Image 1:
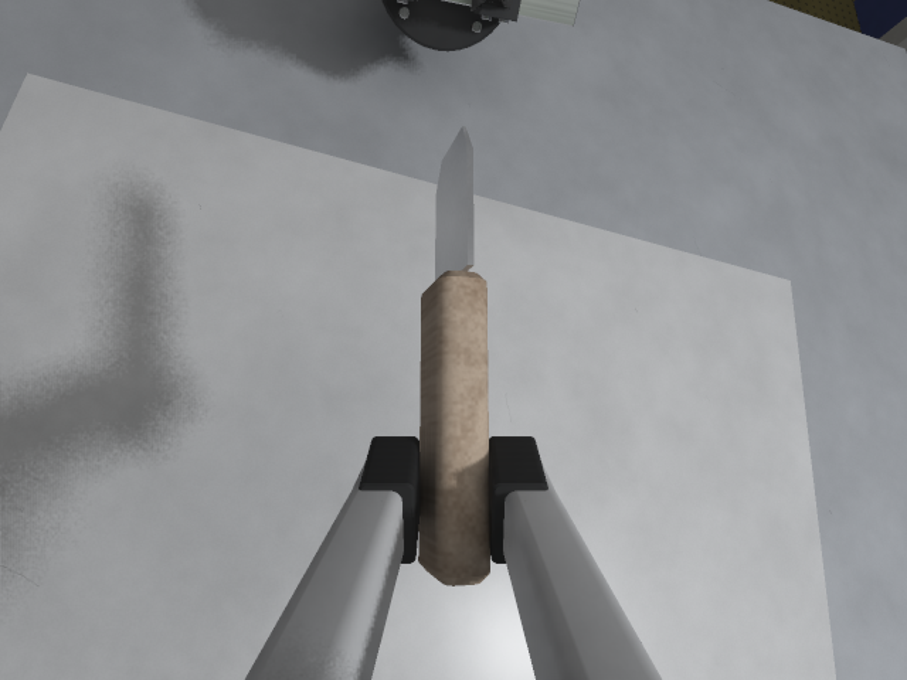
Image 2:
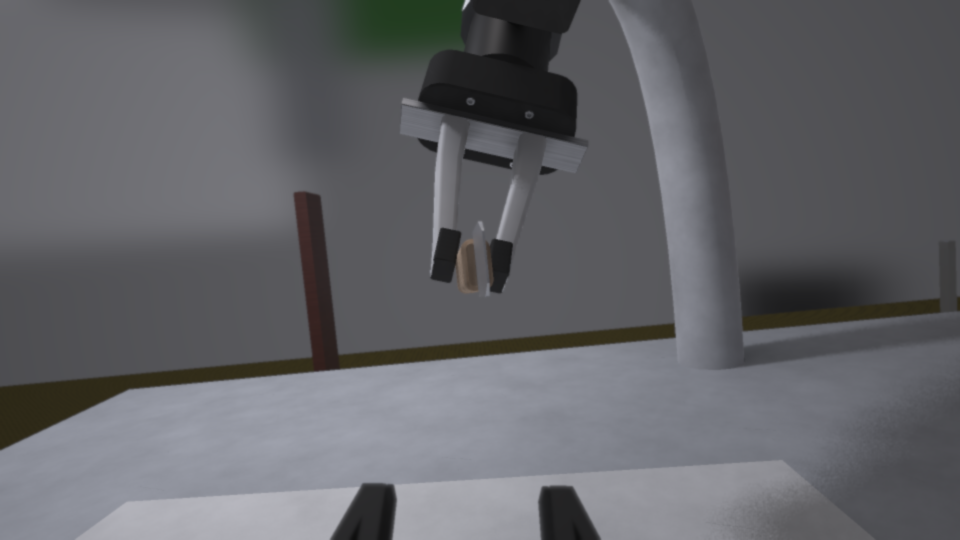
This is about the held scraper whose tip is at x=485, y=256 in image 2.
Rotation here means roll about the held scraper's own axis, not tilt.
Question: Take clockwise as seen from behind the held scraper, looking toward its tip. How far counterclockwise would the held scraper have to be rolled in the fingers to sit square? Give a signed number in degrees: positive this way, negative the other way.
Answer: 17
